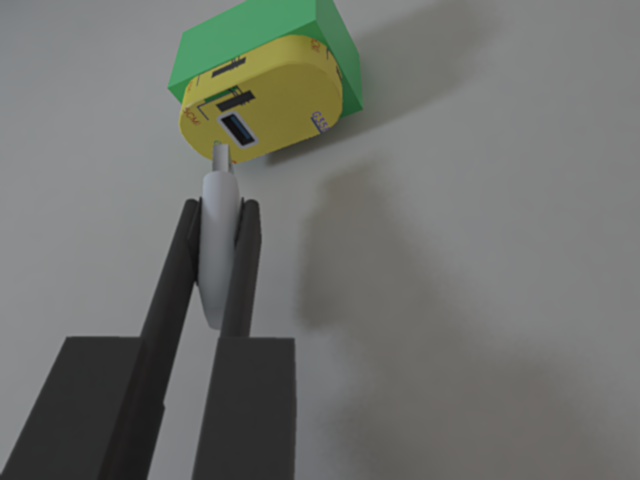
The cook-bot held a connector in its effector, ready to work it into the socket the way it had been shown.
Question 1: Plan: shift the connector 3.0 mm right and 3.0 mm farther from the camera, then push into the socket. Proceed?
Not yet. Tilt the connector's tail end 5.5° left and 2.5° closer to the camera, pivoting on its tip. Turn it 26.9° counterclockwise, as seen from its tail end. Then make that move, and slide it straight in.
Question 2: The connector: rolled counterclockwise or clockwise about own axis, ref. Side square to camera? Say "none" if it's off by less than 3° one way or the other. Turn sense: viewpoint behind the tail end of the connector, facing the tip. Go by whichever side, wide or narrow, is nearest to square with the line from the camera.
counterclockwise
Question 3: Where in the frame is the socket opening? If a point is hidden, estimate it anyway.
(238, 130)
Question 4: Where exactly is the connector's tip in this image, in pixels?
(223, 158)
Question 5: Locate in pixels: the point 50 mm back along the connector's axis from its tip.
(219, 315)
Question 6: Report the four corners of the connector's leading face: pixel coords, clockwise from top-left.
(212, 144), (228, 143), (234, 171), (218, 172)
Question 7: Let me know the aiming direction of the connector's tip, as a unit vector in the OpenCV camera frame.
[-0.08, -0.83, 0.55]
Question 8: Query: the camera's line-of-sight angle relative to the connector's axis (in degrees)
47.9°
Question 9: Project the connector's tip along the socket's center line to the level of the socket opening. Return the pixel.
(229, 121)
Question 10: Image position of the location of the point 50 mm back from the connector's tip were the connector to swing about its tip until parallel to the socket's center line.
(199, 309)
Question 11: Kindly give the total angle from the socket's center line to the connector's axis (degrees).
6.0°
